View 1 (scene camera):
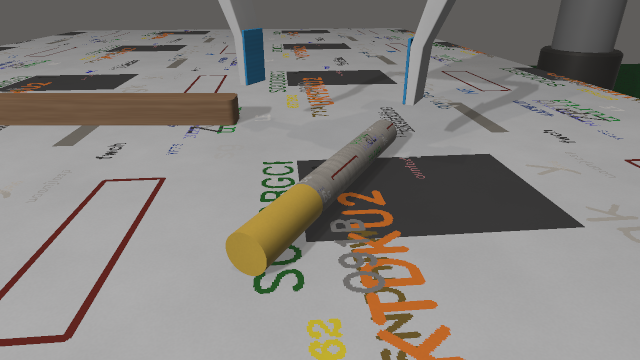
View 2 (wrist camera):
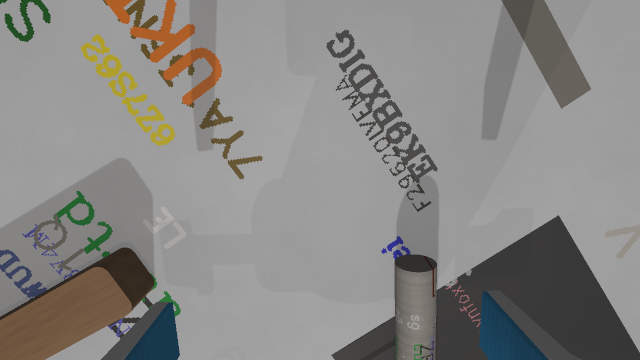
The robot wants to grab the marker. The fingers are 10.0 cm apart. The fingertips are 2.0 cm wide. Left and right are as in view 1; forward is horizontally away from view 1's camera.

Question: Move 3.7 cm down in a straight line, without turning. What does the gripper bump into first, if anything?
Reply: The table
